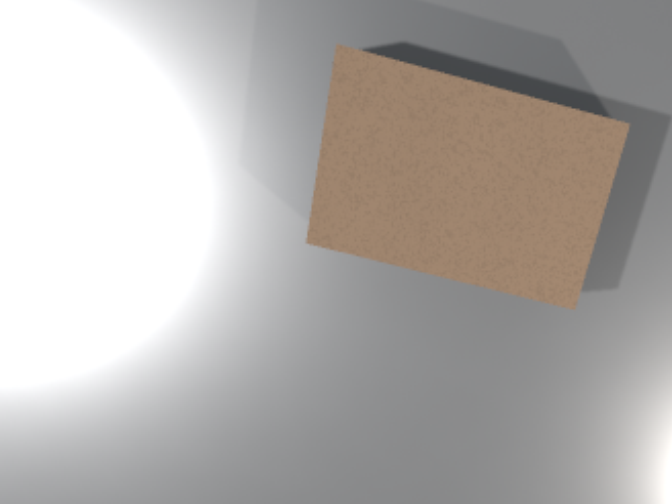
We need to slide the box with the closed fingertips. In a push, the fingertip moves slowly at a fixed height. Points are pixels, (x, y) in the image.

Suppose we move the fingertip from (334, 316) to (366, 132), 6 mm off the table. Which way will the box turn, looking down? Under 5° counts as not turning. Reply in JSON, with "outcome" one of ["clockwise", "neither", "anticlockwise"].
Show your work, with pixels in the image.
In the image, it goes mostly up.
The center of mass is at (463, 182).
The push's line passes left of the center of mass.
Pushing up, left of the center of mass, turns it clockwise.
Answer: {"outcome": "clockwise"}
